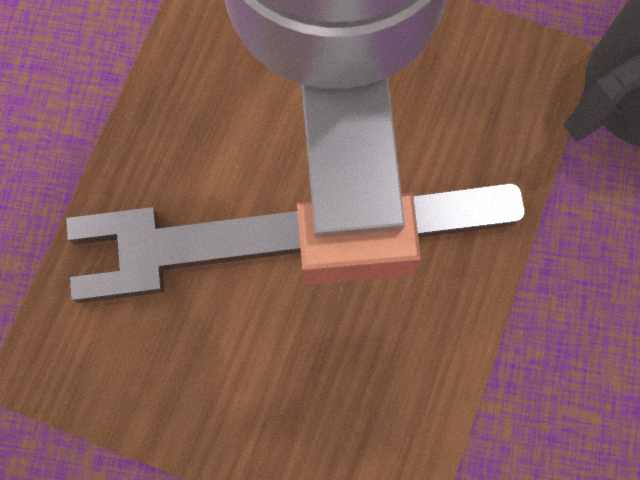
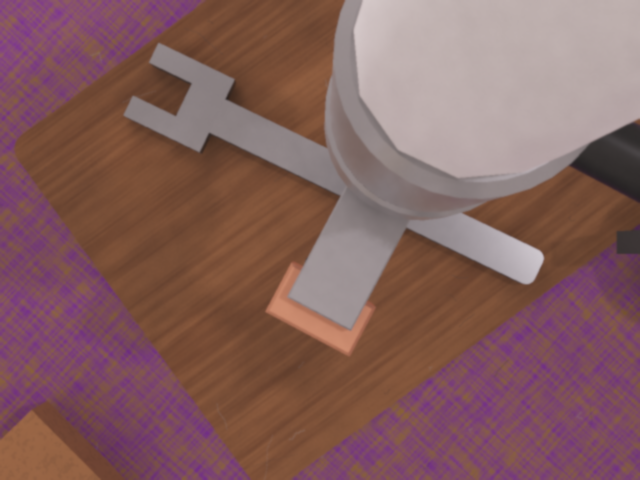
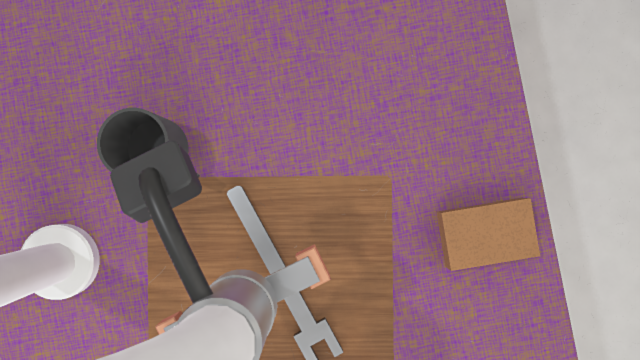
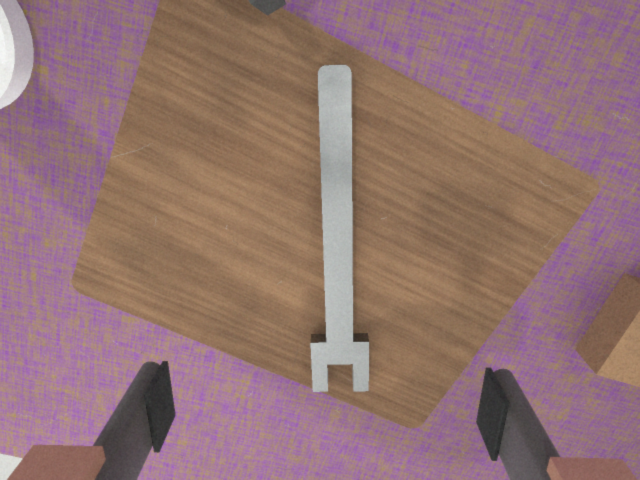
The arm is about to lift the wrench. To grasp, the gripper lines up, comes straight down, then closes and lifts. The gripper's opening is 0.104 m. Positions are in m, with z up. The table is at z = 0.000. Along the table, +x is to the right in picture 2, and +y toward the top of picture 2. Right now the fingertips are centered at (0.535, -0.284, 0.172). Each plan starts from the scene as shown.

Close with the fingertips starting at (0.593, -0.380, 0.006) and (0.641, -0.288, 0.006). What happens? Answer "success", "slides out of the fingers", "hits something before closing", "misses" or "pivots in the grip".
pivots in the grip

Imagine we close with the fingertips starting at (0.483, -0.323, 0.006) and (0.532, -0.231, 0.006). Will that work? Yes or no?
Yes

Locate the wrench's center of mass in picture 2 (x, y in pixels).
(321, 166)

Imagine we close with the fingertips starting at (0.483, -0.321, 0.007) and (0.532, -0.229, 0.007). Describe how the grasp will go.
It's held firmly, and lifts cleanly.

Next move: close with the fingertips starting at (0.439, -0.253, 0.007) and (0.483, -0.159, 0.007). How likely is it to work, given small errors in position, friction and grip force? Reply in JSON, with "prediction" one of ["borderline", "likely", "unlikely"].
{"prediction": "unlikely"}

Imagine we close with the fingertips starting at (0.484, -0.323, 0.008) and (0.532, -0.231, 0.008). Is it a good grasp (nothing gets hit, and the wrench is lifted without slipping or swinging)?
Yes.

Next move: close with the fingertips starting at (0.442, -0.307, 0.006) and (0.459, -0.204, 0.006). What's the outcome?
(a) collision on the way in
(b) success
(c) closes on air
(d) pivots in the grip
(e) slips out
d

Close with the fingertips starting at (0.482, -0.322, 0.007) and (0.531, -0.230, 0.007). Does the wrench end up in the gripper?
Yes.

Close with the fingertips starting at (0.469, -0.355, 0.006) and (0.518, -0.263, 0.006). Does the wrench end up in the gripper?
Yes
